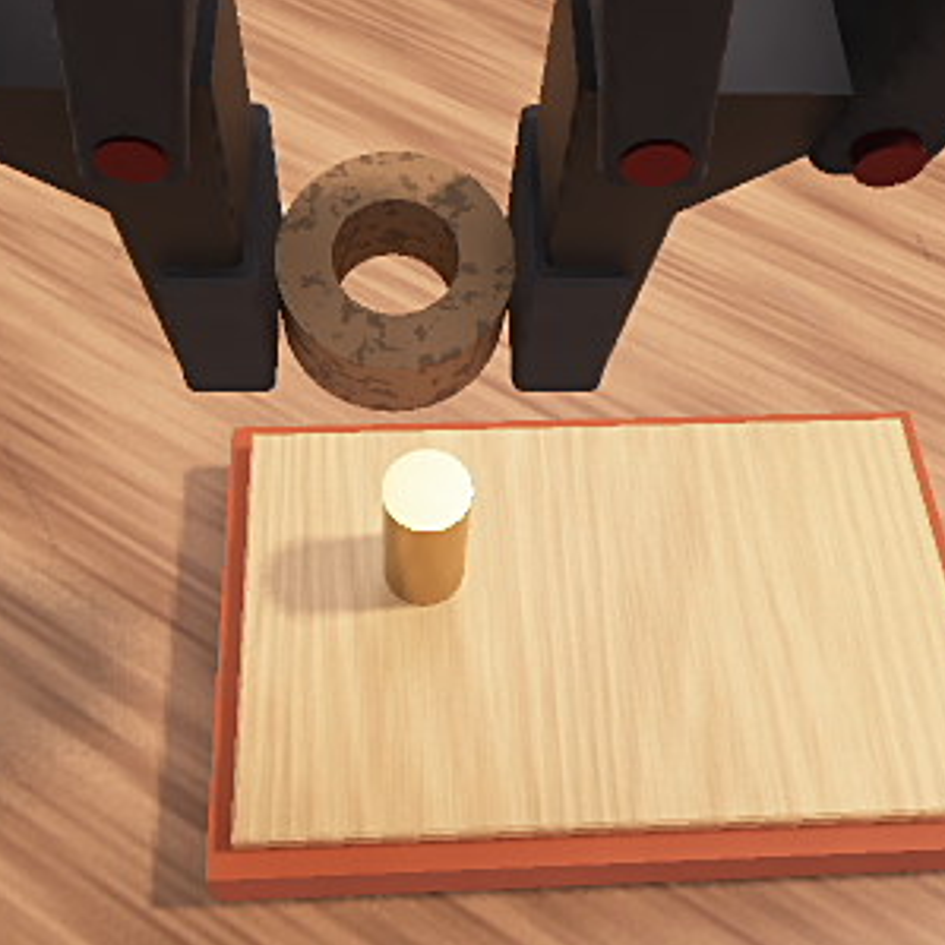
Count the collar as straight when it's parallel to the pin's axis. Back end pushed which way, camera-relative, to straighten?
Away from the camera.
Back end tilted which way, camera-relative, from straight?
Toward the camera.
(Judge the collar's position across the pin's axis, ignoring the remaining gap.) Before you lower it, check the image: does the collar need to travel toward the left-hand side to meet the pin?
No
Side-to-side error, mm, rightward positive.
-4 mm
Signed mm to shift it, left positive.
-4 mm
